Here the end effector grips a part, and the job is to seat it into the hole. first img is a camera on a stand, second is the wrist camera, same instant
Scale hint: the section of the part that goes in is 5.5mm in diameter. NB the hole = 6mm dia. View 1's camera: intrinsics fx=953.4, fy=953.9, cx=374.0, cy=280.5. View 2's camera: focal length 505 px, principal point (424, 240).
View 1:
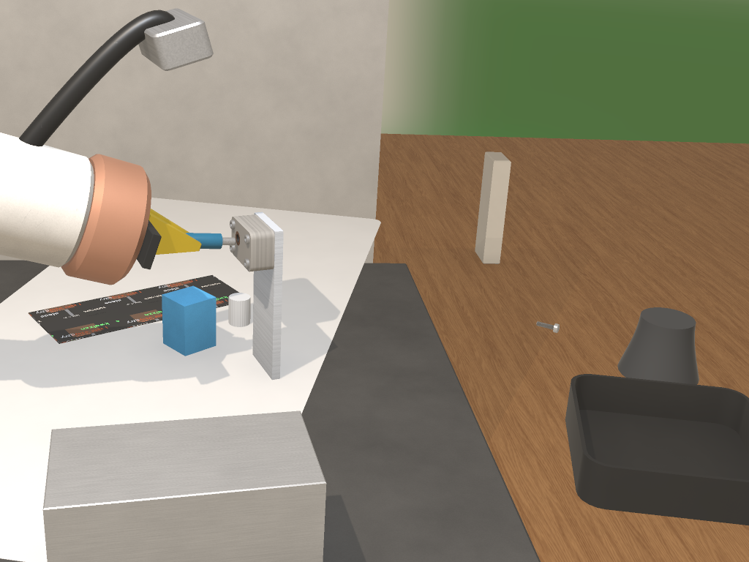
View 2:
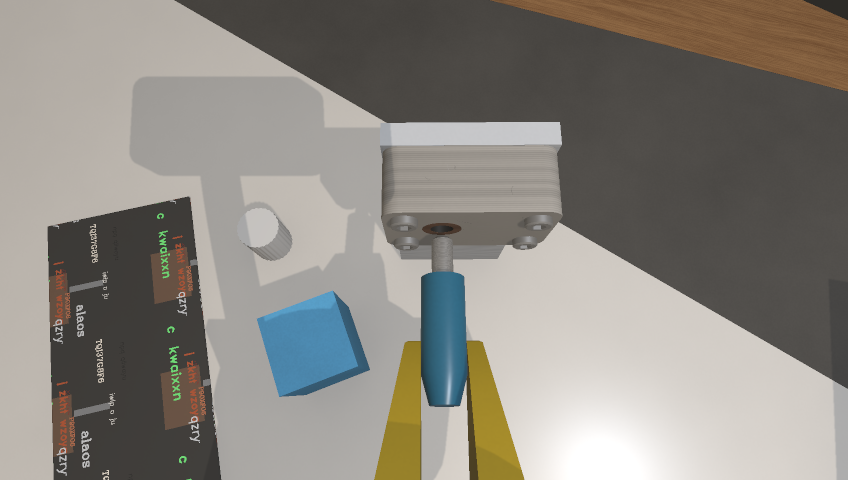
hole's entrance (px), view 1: (237, 238)
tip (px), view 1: (235, 241)
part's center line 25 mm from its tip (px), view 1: (200, 240)
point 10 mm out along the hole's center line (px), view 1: (224, 239)
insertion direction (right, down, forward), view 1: [0.90, -0.11, 0.42]
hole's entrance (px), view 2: (441, 228)
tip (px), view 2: (442, 238)
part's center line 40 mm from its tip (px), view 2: (444, 398)
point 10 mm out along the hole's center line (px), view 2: (442, 266)
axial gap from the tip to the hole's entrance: 1.9 mm
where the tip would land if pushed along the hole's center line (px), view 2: (441, 231)
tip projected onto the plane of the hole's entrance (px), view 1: (237, 241)

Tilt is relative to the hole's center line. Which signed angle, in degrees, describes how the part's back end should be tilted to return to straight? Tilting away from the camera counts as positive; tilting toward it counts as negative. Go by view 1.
+2°

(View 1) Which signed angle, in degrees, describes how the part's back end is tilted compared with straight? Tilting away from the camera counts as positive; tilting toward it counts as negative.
-2°

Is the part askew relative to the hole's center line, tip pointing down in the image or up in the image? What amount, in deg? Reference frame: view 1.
down, 6°

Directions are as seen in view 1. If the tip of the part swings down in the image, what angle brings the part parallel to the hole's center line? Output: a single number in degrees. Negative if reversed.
-6

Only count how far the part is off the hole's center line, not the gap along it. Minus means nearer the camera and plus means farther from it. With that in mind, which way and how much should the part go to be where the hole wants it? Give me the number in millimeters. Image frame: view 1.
-0.6 mm

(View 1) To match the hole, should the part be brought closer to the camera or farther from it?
Closer
